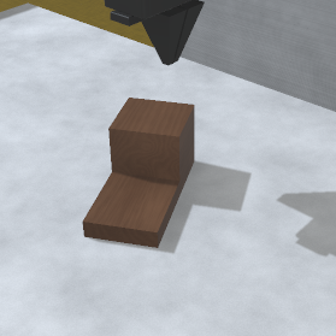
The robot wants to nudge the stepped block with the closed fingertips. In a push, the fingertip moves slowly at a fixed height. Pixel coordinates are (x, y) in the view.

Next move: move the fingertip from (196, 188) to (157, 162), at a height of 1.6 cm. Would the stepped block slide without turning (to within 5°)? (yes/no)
no
